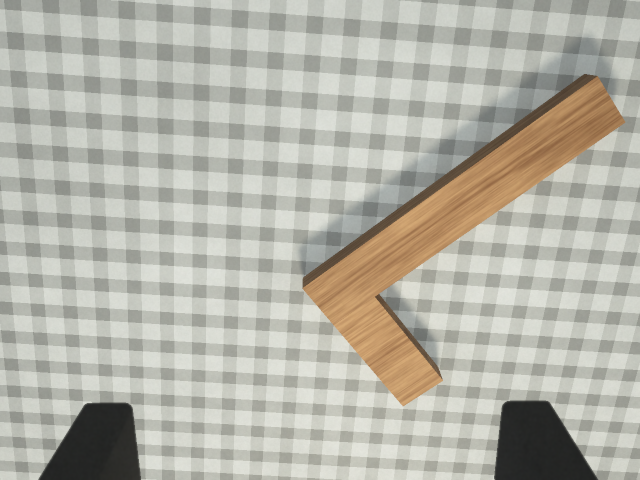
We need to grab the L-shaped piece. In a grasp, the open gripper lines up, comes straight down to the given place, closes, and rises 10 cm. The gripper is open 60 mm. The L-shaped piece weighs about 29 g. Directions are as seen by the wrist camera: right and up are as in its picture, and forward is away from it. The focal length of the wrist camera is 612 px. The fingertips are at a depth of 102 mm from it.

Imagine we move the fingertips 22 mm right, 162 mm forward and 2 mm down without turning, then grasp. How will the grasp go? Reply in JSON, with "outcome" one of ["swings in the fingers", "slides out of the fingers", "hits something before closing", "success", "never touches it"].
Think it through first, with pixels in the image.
Open fingertips: [300, 323] and [438, 322]
Their height above the table: 7 mm
Way in: clear.
The fingers overlap it by 5 mm from their tips.
Width at the pads: 38 mm
Once gripped, the pads press on it head-on.
Weight: about 29 g
Center of mass: [434, 245], 46 mm horizontally from the middle of where it's gripped
The pads can hold that.
Answer: {"outcome": "success"}
